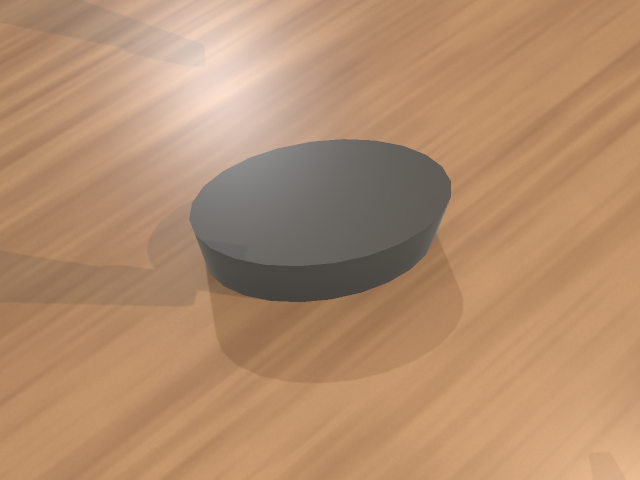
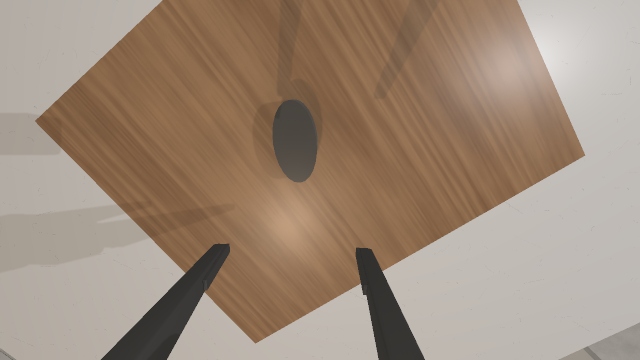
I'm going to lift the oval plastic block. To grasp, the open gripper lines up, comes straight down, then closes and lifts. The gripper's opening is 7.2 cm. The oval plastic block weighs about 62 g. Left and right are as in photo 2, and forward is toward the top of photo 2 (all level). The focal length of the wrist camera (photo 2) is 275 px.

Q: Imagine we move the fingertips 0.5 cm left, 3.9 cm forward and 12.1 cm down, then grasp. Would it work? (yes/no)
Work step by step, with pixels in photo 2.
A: Open fingertips: (262, 144) and (338, 146)
Their height above the table: 1.6 cm
Way in: clear.
The fingers overlap it by 1.3 cm from their tips.
Width at the pads: 3.9 cm
Once gripped, the pads press on it head-on.
Weight: about 62 g
Center of mass: (296, 140), 0.4 cm horizontally from the middle of where it's gripped
The pads can hold that.
Answer: yes

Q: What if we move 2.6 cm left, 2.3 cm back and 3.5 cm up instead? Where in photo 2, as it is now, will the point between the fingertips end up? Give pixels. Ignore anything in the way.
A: (231, 330)

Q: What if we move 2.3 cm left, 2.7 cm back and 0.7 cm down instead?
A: (259, 281)

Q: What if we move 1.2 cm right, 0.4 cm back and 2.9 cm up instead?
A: (311, 289)

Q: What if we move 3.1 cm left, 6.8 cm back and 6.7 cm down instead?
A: (268, 275)
